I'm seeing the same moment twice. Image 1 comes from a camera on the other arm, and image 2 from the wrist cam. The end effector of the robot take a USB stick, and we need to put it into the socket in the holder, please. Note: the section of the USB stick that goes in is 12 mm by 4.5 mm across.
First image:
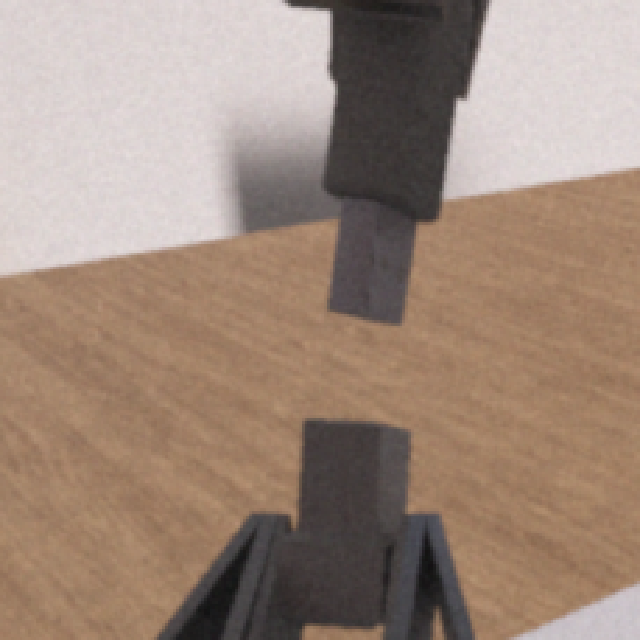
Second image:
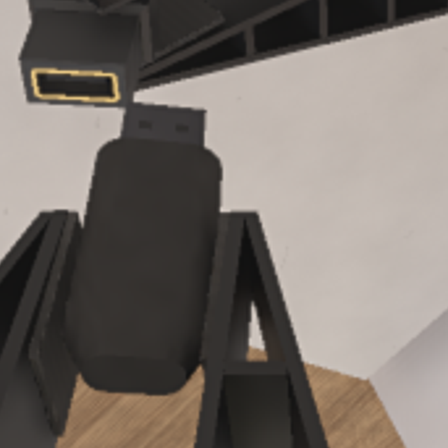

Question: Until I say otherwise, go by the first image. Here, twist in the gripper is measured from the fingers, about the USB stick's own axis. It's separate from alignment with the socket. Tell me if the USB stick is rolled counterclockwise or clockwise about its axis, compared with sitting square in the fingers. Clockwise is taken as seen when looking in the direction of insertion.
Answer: clockwise
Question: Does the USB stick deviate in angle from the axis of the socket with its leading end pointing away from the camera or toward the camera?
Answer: away
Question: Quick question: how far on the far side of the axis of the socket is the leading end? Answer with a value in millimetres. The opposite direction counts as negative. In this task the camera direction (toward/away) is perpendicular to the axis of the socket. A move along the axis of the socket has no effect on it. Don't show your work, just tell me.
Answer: -16.5
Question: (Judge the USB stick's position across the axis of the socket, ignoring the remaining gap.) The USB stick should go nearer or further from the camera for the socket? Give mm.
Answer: Further, 16.5 mm.
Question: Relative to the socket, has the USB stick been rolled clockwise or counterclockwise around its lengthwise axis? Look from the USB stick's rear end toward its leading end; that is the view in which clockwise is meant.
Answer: clockwise
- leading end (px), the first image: (365, 319)
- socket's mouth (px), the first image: (360, 424)
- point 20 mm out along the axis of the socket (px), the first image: (369, 260)
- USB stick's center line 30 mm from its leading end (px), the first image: (407, 37)
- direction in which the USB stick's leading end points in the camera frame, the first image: [-0.16, 0.98, 0.09]
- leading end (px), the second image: (165, 116)
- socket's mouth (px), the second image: (75, 85)
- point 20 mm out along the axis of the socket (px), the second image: (49, 172)
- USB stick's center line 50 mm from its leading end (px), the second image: (135, 365)
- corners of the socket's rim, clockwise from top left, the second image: (34, 71), (112, 76), (115, 98), (39, 94)
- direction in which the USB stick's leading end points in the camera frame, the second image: [-0.07, -0.63, 0.77]
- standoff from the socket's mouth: 10.7 mm
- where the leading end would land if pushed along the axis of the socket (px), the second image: (174, 71)
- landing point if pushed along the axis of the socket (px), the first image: (360, 417)
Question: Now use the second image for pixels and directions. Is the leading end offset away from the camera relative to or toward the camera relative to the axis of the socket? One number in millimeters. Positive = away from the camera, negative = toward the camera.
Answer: -8.1
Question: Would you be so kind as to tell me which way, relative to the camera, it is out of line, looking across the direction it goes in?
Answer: Toward the camera
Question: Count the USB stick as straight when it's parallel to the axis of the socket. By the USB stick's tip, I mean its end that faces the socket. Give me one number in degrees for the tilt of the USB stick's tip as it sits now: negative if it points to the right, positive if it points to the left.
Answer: +2°
